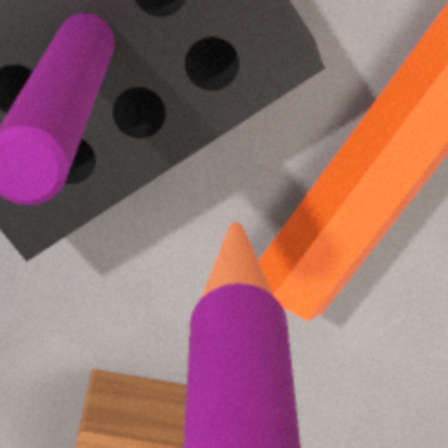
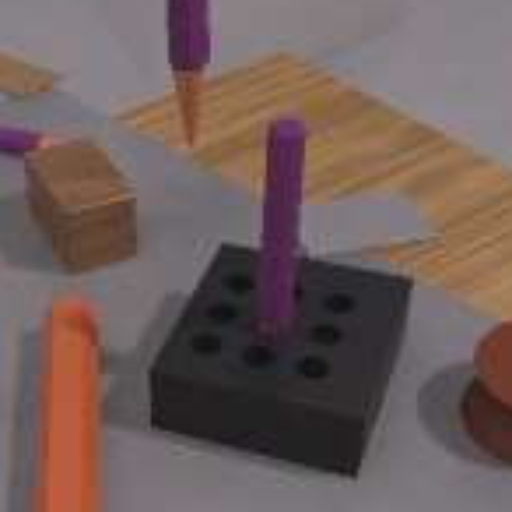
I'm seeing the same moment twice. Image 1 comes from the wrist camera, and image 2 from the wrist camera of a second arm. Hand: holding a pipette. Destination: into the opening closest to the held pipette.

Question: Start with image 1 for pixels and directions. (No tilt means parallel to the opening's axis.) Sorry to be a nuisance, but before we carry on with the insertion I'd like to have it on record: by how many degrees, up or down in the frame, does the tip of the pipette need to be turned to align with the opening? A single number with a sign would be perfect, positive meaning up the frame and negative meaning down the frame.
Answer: -3°
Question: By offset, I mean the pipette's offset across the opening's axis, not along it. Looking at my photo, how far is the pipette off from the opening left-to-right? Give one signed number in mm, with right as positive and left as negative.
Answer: +3.5 mm
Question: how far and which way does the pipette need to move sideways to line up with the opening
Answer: 3.5 mm left
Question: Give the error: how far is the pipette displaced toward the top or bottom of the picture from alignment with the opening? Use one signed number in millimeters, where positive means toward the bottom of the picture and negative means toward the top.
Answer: +3.6 mm
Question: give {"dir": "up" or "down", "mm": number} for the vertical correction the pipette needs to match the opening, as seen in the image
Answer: {"dir": "up", "mm": 3.6}
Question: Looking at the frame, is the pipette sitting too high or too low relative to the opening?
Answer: Too low
